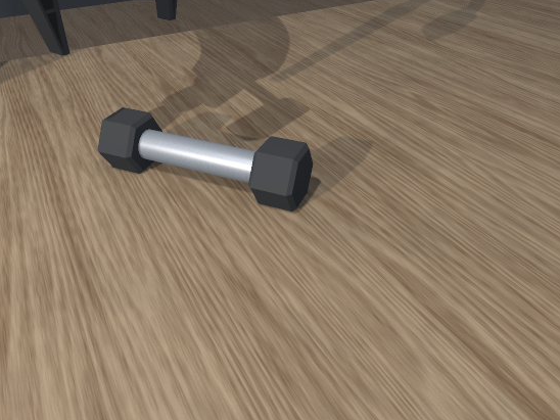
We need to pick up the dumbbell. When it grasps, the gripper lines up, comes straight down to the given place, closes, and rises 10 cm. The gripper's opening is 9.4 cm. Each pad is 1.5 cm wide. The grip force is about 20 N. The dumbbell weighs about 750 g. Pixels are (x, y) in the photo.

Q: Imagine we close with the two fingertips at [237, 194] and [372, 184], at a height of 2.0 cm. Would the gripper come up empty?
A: Yes.
